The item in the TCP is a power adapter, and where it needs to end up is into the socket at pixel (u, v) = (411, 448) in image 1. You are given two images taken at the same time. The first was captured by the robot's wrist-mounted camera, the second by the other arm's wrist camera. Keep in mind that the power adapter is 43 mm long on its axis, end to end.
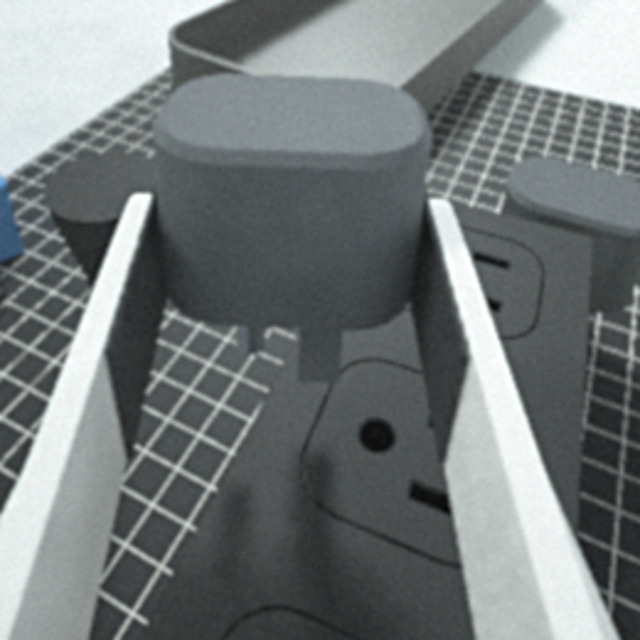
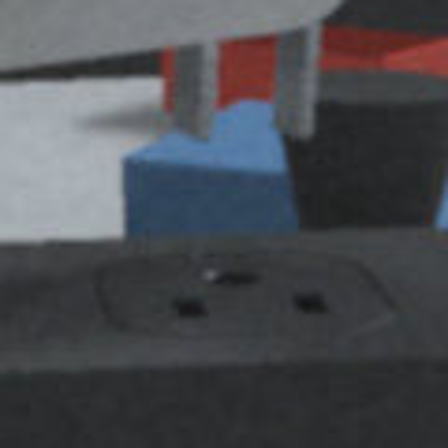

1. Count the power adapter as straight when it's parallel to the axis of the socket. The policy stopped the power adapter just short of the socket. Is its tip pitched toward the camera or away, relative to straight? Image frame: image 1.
Its tip is pitched toward the camera.

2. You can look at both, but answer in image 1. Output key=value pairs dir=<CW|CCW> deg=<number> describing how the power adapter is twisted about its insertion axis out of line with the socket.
dir=CCW deg=21

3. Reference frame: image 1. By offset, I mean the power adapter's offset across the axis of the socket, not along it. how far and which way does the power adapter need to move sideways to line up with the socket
21.5 mm right

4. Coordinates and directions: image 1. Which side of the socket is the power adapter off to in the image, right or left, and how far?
Left, 21.5 mm

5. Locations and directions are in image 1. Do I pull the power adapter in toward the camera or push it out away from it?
Pull it in toward the camera, 6.5 mm.
